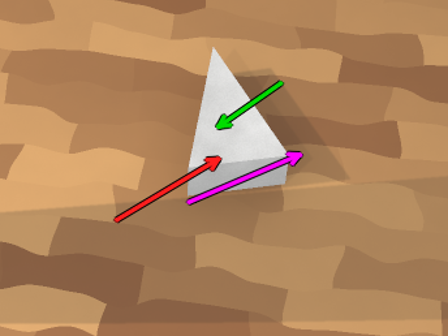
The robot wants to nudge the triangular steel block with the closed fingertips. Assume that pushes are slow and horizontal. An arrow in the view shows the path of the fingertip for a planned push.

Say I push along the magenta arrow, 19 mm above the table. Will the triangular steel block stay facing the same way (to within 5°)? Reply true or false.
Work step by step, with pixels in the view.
The push goes from [189, 202] to [299, 154].
In the view, it goes mostly right.
The center of mass is at [228, 136]. Projected to the push's height, it's at [229, 130].
The push's line passes below the center of mass.
Pushing right, below the center of mass, turns it counterclockwise.
Answer: false
